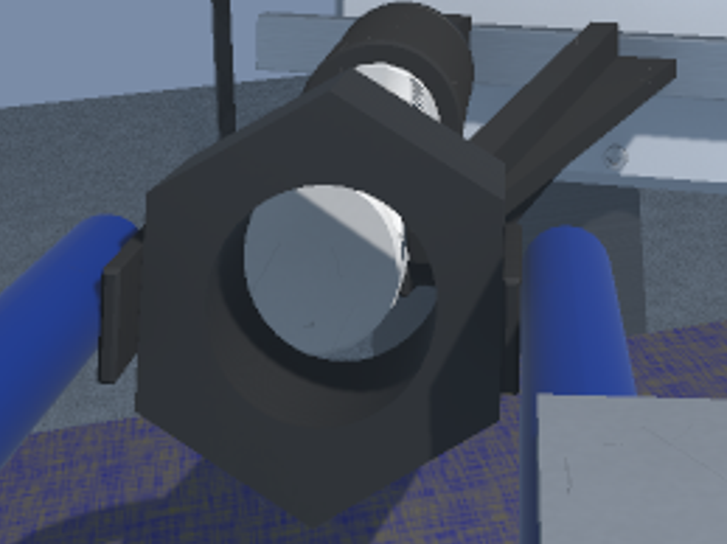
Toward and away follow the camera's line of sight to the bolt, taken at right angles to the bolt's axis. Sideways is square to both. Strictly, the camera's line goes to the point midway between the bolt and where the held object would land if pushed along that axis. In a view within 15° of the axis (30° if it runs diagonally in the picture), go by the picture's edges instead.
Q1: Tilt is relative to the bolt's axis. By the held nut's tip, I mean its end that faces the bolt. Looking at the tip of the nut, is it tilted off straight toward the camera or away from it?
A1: Away

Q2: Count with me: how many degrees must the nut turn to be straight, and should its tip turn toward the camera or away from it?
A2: 3 degrees, toward the camera.

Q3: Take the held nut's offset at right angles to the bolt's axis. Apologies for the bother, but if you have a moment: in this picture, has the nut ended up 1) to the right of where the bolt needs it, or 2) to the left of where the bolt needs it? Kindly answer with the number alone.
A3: 1

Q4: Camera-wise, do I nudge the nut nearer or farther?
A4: farther

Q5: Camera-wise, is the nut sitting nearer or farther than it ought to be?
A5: nearer

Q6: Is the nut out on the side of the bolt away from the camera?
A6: No
